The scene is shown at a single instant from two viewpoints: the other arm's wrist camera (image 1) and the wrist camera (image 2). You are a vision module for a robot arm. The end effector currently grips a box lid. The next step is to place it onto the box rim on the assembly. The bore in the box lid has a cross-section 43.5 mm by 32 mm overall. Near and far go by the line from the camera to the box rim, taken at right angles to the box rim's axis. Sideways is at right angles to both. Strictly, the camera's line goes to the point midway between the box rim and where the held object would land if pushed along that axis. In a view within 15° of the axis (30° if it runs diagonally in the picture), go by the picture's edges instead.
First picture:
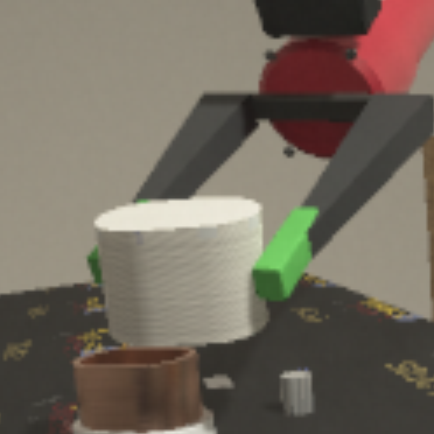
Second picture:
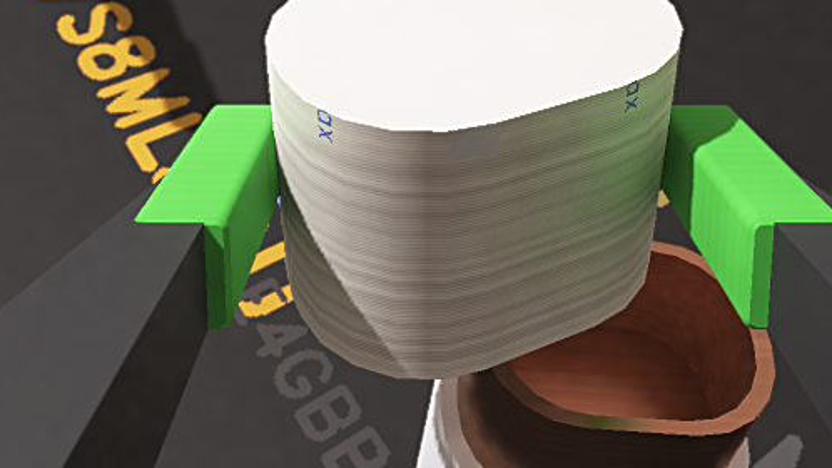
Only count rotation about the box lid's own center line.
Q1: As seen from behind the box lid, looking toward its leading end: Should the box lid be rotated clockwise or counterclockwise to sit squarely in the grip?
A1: Clockwise
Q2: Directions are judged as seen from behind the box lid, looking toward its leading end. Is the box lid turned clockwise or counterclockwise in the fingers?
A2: Counterclockwise
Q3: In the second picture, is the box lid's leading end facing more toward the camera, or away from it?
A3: Away
